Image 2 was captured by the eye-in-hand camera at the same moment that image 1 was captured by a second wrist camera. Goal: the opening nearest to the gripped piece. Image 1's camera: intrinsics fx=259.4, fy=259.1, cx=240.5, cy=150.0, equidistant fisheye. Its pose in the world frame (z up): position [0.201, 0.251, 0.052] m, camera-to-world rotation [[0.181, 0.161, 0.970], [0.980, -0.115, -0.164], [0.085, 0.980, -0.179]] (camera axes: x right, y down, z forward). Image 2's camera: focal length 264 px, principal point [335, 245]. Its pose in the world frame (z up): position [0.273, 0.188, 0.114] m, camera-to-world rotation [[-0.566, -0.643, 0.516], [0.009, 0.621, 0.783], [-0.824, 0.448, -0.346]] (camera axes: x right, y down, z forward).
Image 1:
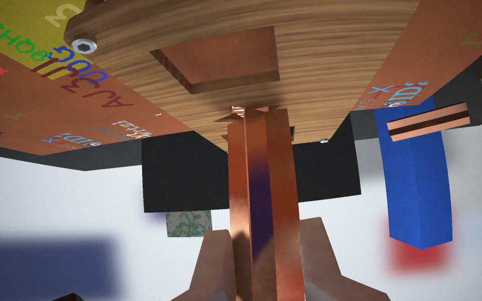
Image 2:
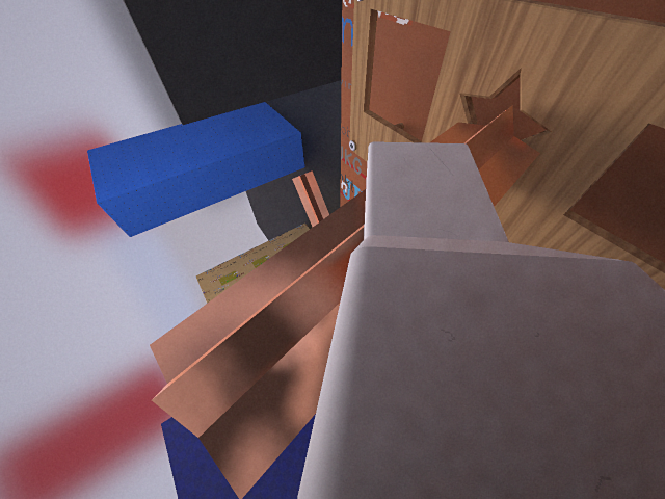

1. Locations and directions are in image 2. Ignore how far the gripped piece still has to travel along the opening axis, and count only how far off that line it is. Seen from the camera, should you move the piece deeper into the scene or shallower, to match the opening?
Shallower
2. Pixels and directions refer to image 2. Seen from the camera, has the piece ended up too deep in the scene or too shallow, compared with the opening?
Too deep
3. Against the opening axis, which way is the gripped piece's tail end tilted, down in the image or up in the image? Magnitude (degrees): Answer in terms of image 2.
down, 9 degrees
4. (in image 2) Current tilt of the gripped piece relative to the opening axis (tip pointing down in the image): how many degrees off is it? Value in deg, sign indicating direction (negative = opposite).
-9
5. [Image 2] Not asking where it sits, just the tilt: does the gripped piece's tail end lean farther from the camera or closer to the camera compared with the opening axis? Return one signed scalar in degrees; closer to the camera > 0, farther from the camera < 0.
8
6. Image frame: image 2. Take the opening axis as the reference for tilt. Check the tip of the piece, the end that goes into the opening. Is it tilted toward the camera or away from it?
Away from it
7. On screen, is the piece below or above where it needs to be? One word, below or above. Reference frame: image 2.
below
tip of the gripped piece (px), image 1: [260, 121]
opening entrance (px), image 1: [249, 116]
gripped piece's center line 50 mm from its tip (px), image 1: [268, 234]
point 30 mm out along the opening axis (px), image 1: [255, 179]
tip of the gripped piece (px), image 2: [490, 148]
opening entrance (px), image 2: [493, 126]
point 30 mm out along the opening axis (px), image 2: [436, 153]
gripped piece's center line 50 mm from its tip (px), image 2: [412, 220]
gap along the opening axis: 4 mm
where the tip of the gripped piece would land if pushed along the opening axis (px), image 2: [497, 145]
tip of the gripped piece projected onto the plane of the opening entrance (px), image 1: [259, 112]
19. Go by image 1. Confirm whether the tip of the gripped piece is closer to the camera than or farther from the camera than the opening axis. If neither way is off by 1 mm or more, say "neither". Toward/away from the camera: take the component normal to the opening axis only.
closer
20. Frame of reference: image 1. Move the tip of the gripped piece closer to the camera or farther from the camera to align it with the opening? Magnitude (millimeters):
farther, 5 mm
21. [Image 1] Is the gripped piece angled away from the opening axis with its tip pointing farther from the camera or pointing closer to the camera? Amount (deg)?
farther, 11 degrees
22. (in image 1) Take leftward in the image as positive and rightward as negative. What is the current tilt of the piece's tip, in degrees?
-2°
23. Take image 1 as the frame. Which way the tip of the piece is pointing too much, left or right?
It points too much to the right.
